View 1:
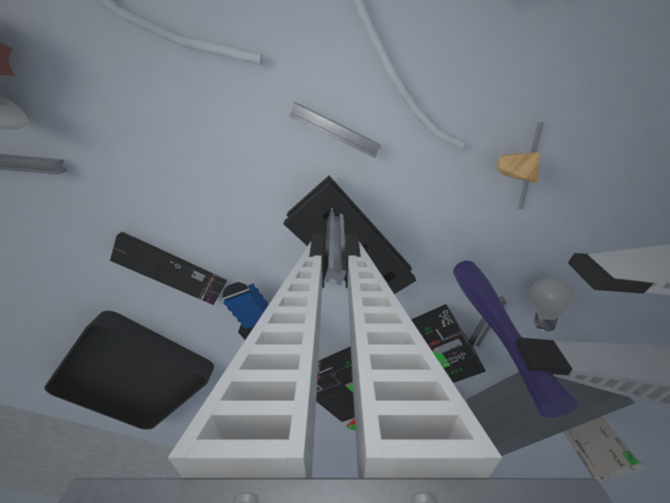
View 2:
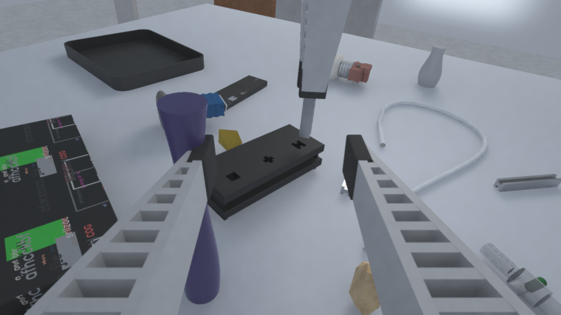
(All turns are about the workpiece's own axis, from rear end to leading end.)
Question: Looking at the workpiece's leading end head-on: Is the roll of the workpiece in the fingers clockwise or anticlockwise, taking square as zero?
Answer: Anticlockwise
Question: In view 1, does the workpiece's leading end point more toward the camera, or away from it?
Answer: Away
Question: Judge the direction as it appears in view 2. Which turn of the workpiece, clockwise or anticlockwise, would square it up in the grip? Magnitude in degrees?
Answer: Anticlockwise, 16°
